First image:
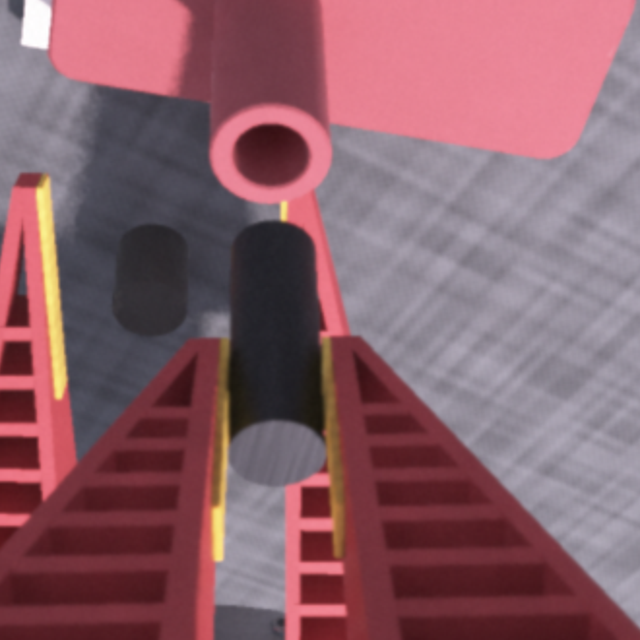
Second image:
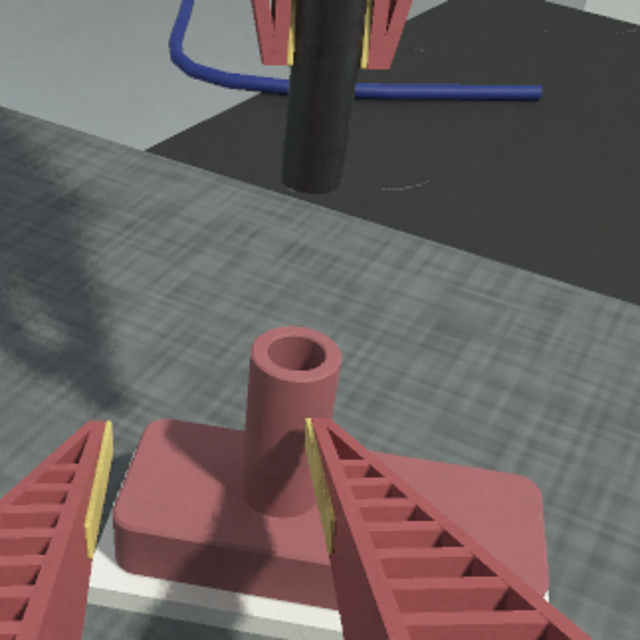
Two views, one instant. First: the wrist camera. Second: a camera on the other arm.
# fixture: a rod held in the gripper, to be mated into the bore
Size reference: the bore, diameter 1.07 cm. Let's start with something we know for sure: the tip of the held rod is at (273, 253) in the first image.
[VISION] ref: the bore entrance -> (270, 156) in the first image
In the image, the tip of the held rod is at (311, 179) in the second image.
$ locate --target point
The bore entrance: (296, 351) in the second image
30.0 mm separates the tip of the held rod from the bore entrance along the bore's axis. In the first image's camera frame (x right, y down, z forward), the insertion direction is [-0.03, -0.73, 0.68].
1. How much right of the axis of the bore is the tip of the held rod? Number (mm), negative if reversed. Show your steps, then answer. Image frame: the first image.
Tip at (273, 253), bore at (270, 156)
Gap along the axis ≈ 30.0 mm
Pushed straight in, it lands at (271, 108)
Its miss has a component of 1.4 px right
Scale that way ≈ 7.33 px/mm
Offset = 1.4 / 7.33 = 0.2 mm
=> 0.2
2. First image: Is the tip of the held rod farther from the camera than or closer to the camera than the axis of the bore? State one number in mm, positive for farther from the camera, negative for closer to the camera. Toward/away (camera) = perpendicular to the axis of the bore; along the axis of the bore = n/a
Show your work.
The first image: tip at (273, 253), bore at (270, 156)
The second image: tip at (311, 179), bore at (296, 351)
Let g be the gap along the axis, d the offset away from the first image's camera, and s the offset to the right in the first image
s ≈ 0.2 mm
In the first image it looks 11.5 mm out along the axis: 0.6 g + 0.8 d = 11.5
In the second image it looks 28.8 mm out along the axis: 0.81 g - 0.59 d + 0.09 s = 28.8
Solving: g = 29.8 mm, d = -7.9 mm
=> -7.9
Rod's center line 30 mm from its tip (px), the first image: (276, 435)
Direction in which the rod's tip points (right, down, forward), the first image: [-0.03, -0.73, 0.68]
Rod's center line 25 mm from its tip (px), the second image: (329, 21)
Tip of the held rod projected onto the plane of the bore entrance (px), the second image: (294, 326)
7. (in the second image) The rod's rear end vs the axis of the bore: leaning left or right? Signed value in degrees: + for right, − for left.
0
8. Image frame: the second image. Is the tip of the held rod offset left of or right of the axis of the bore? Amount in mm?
Left, 1.0 mm
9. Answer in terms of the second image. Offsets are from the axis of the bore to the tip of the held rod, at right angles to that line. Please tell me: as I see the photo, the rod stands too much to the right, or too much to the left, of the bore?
Too much to the left
